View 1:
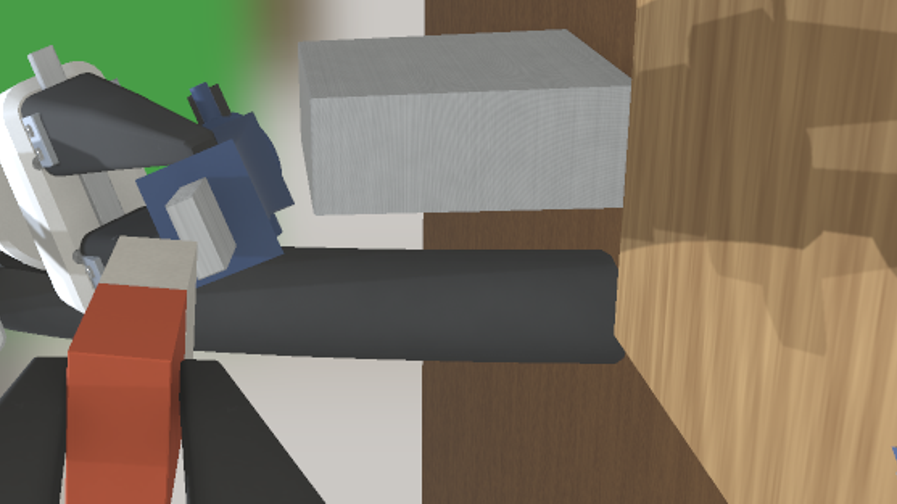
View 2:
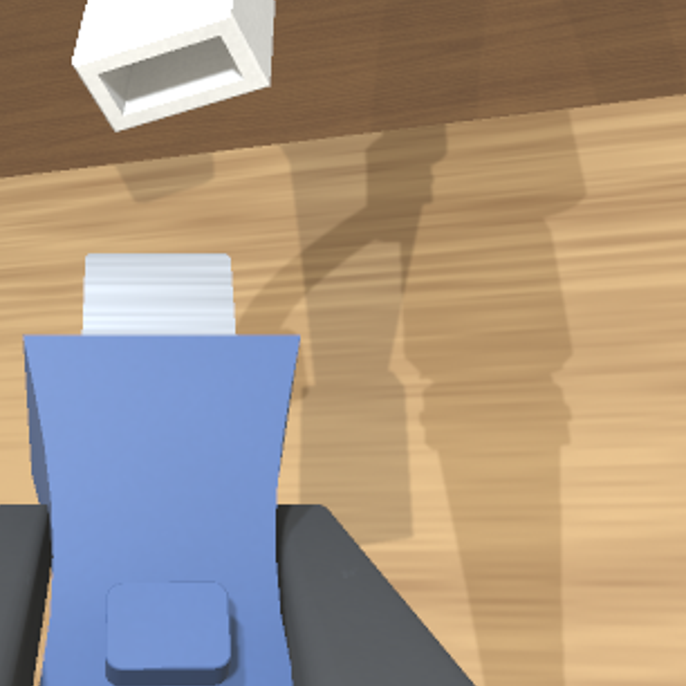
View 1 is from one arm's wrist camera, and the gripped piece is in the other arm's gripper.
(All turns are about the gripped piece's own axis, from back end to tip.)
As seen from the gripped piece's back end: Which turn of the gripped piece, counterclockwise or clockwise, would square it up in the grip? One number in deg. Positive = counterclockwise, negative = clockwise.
1
